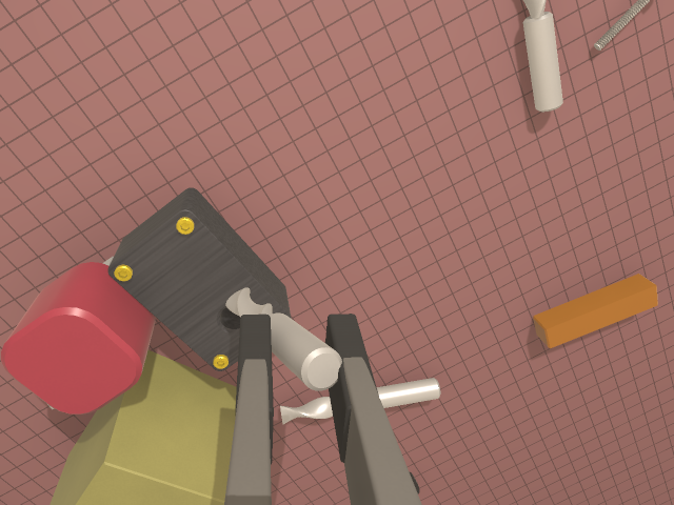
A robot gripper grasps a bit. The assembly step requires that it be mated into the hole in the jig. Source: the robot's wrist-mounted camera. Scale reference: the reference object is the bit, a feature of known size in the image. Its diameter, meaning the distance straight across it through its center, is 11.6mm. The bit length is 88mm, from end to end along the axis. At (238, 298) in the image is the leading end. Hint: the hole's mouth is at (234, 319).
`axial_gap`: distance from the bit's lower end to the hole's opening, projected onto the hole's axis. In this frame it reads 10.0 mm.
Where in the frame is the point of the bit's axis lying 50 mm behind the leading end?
(276, 330)
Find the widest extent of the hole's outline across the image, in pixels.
29 px
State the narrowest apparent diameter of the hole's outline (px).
24 px
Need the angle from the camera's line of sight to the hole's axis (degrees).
32 degrees
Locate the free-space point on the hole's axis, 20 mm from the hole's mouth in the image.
(234, 345)
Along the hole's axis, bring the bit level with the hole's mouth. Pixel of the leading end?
(238, 286)
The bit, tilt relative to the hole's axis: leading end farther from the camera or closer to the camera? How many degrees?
farther, 17 degrees
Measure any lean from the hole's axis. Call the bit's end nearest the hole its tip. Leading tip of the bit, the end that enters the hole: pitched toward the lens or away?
Away
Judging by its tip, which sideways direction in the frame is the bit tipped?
Left
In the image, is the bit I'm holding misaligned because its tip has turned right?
No
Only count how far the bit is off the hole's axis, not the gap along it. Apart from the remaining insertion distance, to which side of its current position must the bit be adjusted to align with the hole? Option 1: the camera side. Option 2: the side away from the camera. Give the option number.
2
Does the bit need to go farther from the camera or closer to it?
Farther from the camera, by 16.2 mm.
